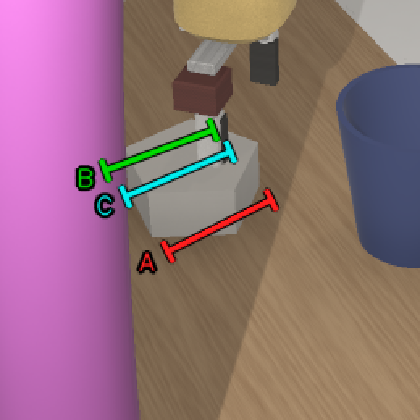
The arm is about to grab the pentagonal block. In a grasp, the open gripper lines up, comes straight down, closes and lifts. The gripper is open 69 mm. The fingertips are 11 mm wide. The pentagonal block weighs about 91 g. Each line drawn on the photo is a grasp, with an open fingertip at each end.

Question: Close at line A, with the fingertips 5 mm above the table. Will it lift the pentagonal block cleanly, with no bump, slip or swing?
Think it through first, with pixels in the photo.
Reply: Open fingertips: (167, 251) and (271, 199)
Way in: clear.
The fingers overlap it by 24 mm from their tips.
They only catch its edge, so the first finger pushes it aside.
Answer: No
